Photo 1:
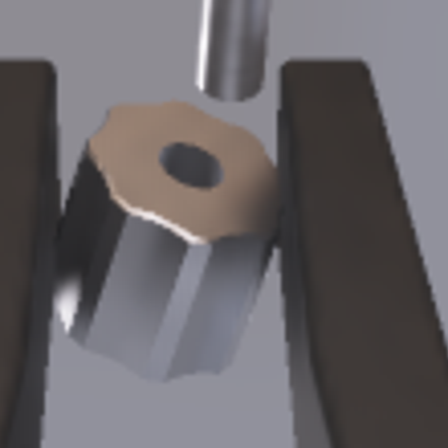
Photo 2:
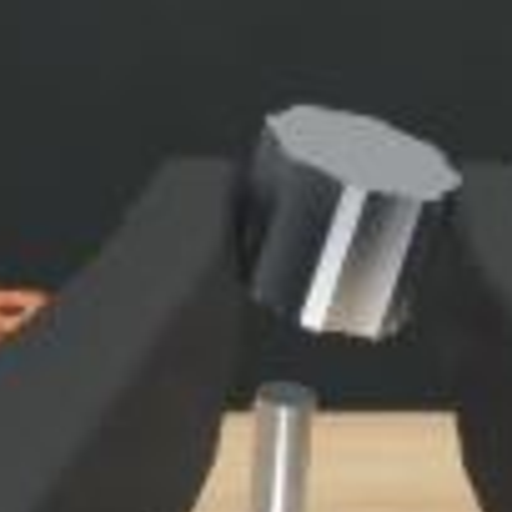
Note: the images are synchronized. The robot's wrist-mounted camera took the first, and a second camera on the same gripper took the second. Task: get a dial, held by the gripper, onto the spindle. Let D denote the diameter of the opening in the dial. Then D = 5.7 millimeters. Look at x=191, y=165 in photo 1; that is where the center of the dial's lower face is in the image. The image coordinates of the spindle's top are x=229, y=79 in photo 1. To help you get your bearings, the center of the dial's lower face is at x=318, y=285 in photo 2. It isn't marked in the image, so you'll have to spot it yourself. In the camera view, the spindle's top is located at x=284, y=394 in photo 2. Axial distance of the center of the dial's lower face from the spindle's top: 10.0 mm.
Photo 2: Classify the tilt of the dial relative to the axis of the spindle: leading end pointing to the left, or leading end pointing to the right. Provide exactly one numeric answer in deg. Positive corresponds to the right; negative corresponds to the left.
-13.5
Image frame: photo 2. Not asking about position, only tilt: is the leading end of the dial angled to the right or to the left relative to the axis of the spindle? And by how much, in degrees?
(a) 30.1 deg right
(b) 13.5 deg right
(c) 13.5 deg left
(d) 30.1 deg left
c
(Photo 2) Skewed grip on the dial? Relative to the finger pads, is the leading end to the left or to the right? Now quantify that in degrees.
Left, 16.5 deg
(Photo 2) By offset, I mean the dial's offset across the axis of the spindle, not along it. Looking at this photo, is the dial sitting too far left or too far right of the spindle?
It's sitting too far right.
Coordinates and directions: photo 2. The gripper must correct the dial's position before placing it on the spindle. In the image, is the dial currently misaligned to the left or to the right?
To the right
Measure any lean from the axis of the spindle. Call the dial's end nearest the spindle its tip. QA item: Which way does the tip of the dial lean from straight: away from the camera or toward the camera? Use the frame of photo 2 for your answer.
The tip leans 6.2° away from the camera.
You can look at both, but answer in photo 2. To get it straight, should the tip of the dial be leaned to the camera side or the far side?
Lean it 6.2° to the camera side.
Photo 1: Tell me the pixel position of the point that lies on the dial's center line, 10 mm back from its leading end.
x=157, y=263
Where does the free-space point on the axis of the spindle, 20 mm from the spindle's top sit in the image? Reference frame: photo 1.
x=213, y=271
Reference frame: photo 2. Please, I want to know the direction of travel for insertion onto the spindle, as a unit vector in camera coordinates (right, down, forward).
[-0.05, 0.99, 0.16]
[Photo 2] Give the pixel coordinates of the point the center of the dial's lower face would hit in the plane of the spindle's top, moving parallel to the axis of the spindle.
x=312, y=390
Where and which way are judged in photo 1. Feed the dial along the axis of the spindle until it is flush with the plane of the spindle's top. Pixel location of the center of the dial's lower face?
x=198, y=67
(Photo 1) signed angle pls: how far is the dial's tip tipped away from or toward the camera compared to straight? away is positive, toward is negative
+7.3°
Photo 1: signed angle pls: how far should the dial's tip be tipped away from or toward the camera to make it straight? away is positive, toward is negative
-7.3°
